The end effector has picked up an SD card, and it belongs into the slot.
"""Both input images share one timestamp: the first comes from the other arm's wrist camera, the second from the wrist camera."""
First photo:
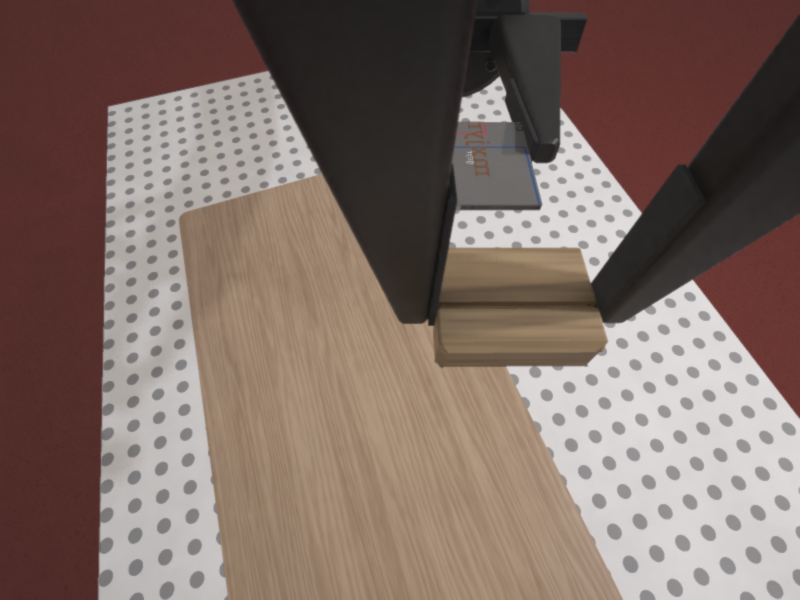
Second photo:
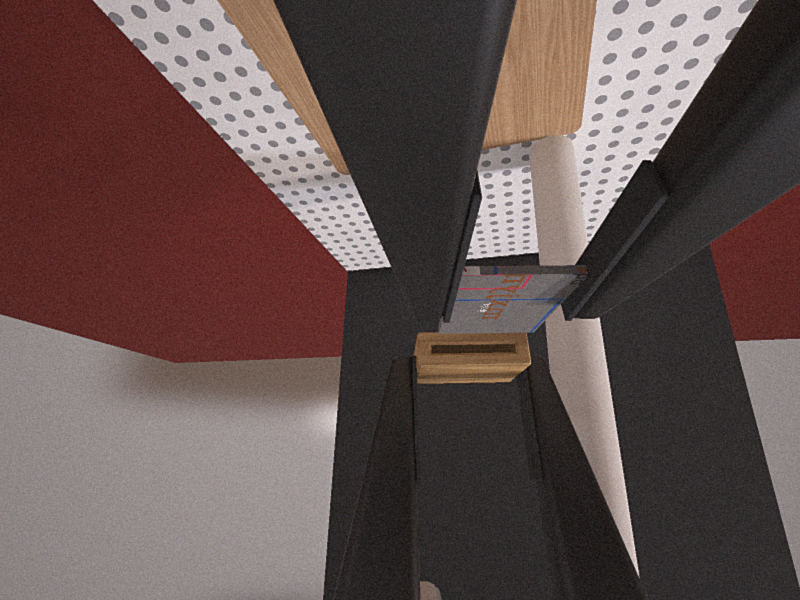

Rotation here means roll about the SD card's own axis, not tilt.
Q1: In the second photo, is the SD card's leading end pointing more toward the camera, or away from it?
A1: away
